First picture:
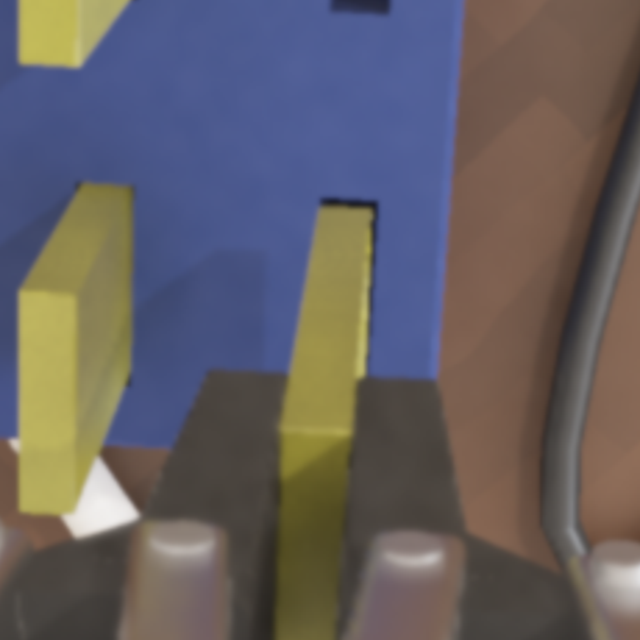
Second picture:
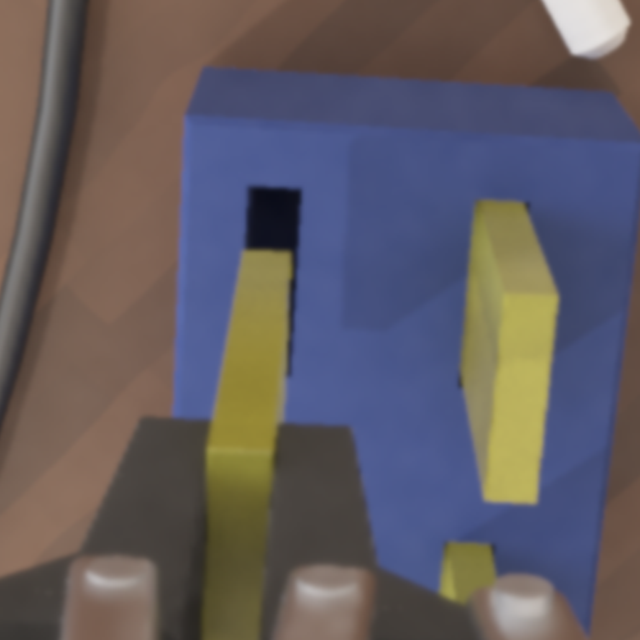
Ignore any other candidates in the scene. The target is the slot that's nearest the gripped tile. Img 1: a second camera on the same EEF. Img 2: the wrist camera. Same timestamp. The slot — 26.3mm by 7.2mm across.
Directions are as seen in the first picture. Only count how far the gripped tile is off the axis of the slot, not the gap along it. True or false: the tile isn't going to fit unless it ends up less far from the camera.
False
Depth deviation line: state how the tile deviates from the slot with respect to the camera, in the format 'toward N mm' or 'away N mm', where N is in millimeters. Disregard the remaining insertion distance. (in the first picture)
toward 3.9 mm
